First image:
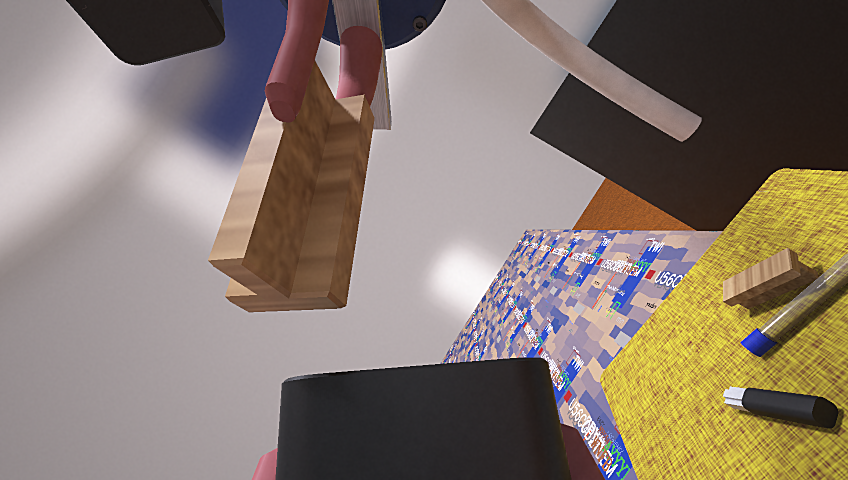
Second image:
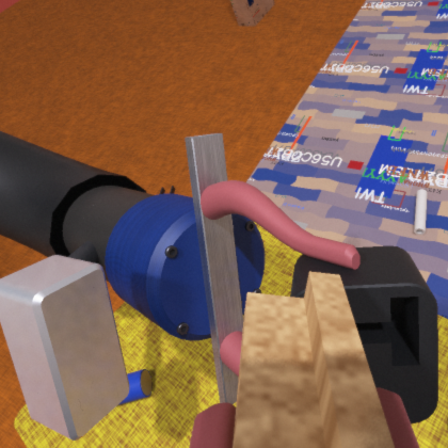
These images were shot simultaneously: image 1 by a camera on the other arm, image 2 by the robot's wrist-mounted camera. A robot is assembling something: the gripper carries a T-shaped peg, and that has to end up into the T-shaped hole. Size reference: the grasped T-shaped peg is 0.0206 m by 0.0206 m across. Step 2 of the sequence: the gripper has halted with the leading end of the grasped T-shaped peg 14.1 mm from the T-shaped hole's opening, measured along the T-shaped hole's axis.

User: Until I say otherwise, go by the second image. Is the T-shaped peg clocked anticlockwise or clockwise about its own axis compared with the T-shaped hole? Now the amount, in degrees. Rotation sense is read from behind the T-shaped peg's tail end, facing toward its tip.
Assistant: clockwise, 13.7 degrees
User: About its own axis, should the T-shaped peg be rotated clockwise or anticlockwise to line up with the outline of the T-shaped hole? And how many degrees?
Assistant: anticlockwise, 13.7 degrees
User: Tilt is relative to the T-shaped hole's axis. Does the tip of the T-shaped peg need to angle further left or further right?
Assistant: Further right
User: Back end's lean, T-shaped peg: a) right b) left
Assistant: a
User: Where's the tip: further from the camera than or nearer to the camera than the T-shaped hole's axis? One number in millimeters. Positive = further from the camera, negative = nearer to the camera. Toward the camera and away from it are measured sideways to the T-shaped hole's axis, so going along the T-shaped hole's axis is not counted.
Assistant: -17.2
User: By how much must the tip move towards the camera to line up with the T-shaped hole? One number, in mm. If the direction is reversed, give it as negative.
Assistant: -17.2
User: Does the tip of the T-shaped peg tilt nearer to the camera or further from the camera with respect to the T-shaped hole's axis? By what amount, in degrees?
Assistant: nearer, 7.2 degrees
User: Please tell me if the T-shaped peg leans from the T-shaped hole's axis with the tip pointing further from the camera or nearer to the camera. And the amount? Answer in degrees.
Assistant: nearer, 7.2 degrees
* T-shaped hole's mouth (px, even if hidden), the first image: (379, 381)
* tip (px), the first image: (264, 290)
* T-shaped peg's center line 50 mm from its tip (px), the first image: (318, 90)
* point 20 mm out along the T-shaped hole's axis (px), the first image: (376, 289)
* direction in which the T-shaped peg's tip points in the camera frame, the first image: [-0.04, 0.86, -0.50]
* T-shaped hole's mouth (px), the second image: (380, 332)
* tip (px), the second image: (288, 306)
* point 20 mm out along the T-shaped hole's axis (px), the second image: (393, 380)
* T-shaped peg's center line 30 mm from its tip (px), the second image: (297, 409)
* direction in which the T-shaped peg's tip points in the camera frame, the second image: [-0.06, -0.33, 0.94]
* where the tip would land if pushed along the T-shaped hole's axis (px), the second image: (292, 281)
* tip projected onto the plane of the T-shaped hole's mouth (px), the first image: (256, 379)
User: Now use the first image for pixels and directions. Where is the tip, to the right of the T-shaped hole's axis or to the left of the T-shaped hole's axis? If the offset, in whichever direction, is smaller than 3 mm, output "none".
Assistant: left
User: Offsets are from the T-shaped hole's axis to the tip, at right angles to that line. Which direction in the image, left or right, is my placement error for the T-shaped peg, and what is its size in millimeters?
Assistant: Left, 21.1 mm
